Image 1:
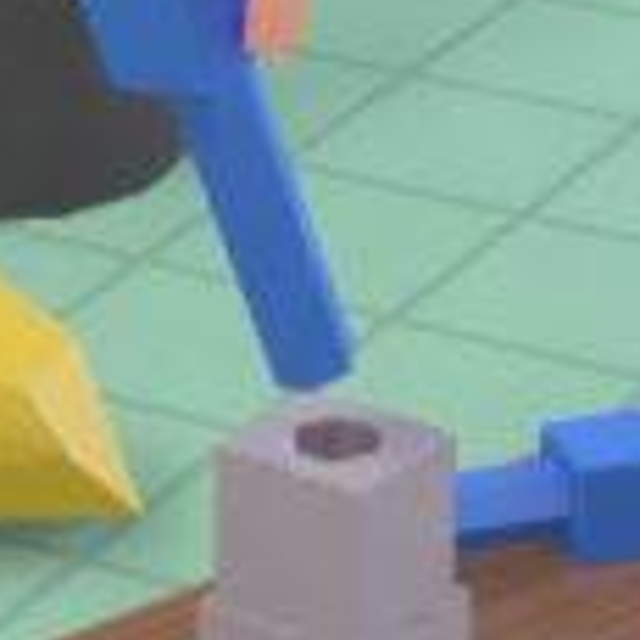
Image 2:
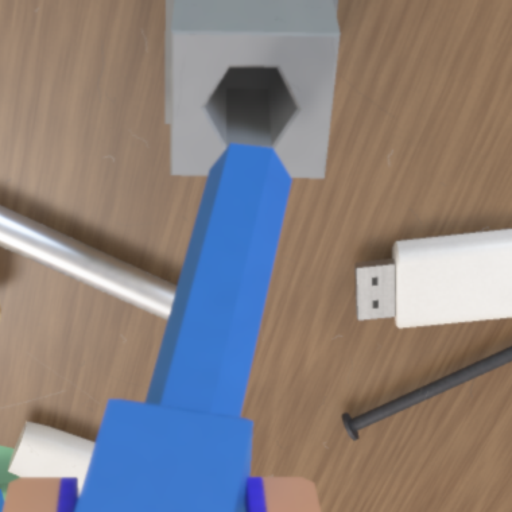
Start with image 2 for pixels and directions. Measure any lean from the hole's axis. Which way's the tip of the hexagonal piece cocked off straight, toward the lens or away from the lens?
Toward

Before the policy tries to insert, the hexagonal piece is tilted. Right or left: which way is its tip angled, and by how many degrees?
Right, 11.1 degrees

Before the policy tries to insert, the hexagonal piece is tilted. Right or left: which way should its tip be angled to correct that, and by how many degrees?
Left, 11.1 degrees

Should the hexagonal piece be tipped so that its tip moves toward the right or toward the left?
Its tip should move toward the left.

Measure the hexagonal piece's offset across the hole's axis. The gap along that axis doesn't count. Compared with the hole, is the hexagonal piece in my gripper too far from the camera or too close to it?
It's too far from the camera.

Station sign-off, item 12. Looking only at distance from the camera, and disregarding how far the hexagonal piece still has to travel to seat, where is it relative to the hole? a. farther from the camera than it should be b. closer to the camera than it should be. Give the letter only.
a
